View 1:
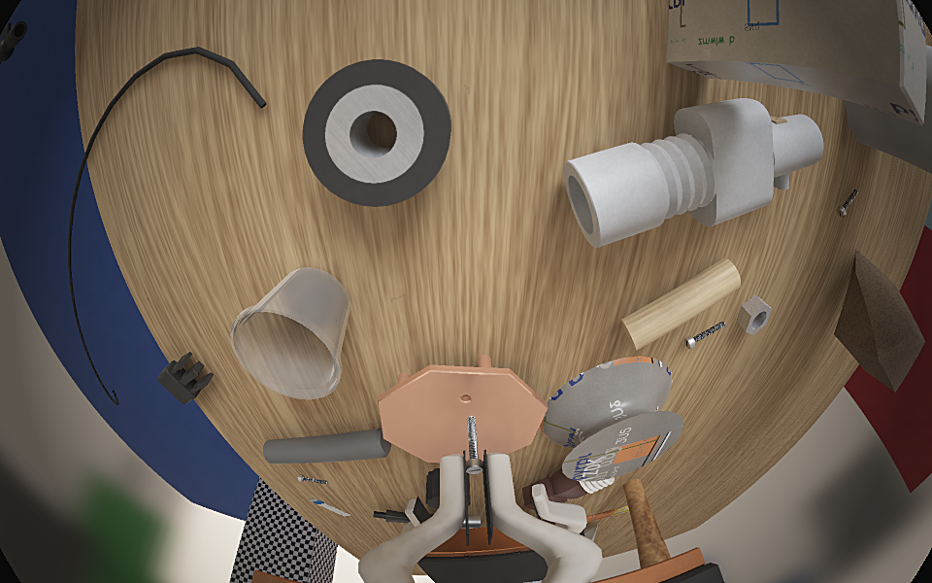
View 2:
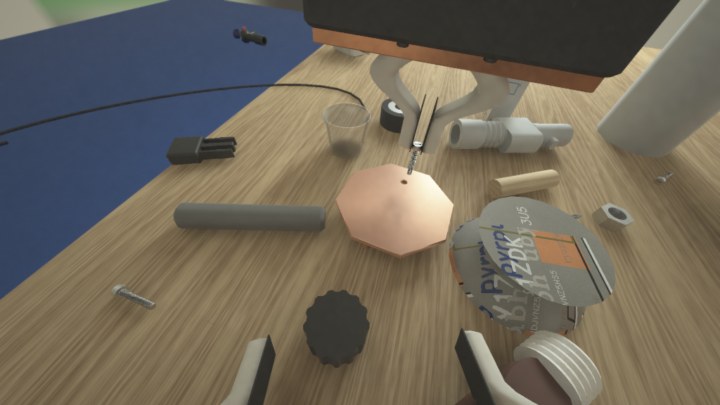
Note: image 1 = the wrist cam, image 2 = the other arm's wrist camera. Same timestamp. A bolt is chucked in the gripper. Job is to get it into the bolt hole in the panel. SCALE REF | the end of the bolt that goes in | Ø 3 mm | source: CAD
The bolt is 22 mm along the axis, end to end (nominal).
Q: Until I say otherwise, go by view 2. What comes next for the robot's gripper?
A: Swing the bolt's back end 2.4° toward the viewer, pivoting on its leading end. Shift the bolt 1.7 mm to the left and 0.8 mm away from the viewer. Then guide it straight in.
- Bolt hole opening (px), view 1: (465, 399)
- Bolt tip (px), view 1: (471, 418)
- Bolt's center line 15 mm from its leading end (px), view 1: (473, 453)
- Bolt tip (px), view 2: (409, 173)
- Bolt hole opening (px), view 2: (404, 181)
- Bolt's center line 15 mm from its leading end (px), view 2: (414, 153)
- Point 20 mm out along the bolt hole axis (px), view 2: (410, 157)
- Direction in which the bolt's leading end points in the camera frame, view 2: [-0.08, 0.67, 0.73]
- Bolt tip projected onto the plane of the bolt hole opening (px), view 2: (406, 183)
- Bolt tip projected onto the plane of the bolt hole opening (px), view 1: (470, 400)
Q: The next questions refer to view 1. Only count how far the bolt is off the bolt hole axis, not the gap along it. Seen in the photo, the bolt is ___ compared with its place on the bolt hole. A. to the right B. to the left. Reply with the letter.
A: A
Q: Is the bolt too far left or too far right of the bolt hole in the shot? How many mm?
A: Right, 1.7 mm
